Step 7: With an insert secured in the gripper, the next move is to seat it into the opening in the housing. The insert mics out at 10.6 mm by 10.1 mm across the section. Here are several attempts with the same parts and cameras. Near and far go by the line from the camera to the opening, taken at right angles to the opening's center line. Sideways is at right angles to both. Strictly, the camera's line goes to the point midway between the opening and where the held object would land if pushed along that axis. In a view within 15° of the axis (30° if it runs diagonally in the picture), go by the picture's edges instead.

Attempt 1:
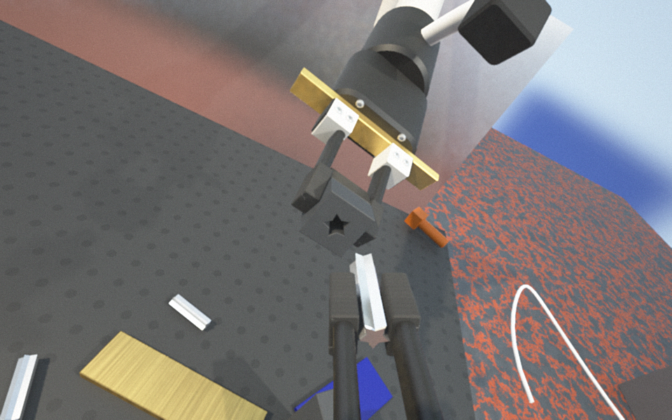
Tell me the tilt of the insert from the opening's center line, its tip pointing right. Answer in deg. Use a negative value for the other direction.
0
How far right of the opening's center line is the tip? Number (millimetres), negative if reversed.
10.2
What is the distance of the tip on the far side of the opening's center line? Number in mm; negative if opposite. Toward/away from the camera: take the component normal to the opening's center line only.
4.4
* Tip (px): (362, 261)
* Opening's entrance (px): (336, 226)
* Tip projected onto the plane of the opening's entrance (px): (358, 232)

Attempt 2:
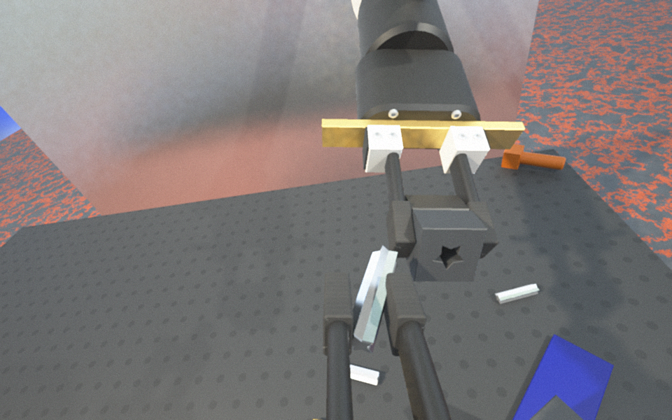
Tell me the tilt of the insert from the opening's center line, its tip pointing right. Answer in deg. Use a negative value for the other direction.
24
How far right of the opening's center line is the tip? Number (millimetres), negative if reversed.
-23.3
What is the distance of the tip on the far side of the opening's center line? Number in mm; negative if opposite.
-13.8
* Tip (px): (386, 254)
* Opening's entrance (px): (449, 256)
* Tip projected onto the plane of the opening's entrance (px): (385, 252)

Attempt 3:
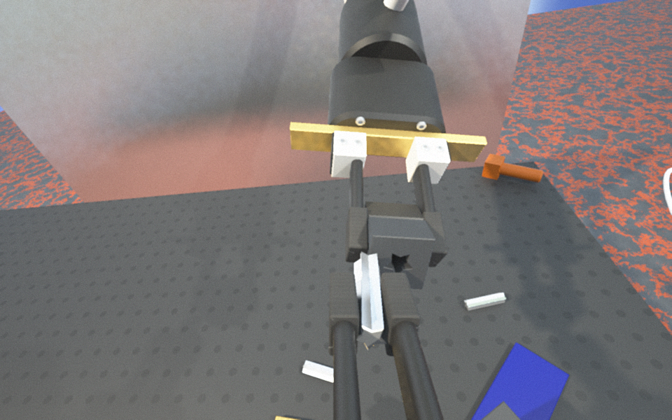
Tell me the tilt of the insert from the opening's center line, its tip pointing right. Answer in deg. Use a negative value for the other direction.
4
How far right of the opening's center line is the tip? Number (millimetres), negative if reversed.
-12.8
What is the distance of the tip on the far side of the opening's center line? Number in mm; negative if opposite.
-7.3
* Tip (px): (367, 260)
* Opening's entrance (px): (399, 264)
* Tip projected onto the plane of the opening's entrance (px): (366, 257)

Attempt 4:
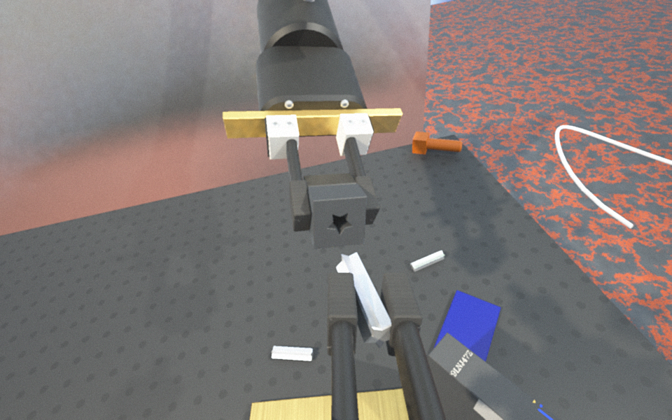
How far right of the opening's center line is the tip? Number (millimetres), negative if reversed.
-3.7
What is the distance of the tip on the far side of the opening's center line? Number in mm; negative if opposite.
1.7
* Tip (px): (348, 261)
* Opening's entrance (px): (340, 223)
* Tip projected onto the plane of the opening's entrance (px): (334, 229)

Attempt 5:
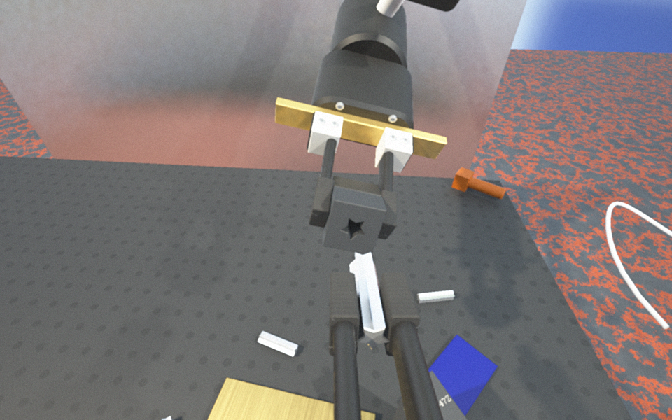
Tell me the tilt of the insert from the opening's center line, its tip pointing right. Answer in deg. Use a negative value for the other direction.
0
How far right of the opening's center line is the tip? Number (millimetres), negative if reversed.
1.9
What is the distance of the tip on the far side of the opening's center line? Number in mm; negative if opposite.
-0.4
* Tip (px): (362, 260)
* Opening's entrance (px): (353, 229)
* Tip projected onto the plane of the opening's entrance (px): (357, 227)

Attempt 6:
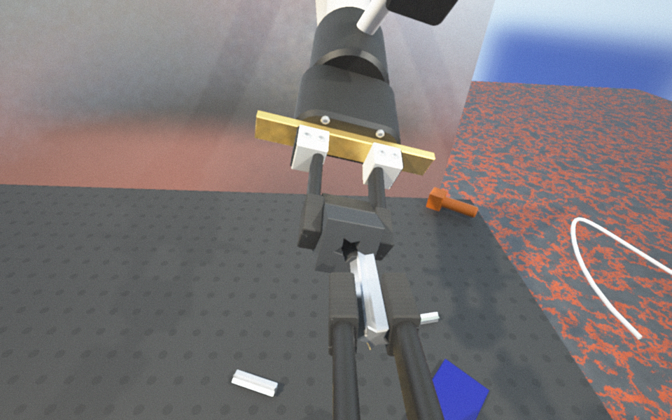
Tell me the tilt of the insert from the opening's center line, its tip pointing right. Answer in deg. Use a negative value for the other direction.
7
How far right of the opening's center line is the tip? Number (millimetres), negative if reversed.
4.3
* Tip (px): (363, 260)
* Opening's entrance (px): (349, 250)
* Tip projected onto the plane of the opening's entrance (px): (358, 247)

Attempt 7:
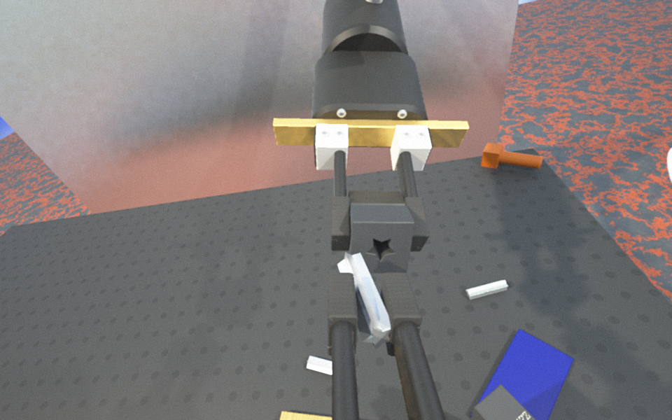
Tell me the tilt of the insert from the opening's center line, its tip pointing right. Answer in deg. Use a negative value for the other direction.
-10
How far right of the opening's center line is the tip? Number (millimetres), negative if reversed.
-13.8
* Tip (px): (350, 260)
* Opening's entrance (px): (381, 249)
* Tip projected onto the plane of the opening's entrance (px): (349, 250)

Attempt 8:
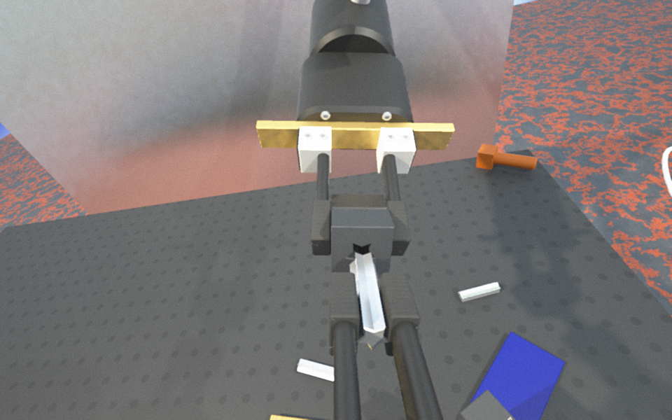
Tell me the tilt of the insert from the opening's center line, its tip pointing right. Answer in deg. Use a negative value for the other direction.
0
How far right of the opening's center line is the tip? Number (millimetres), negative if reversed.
0.0
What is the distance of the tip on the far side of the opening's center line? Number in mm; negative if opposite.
0.0
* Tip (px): (362, 260)
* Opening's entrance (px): (361, 254)
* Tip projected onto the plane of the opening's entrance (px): (361, 254)
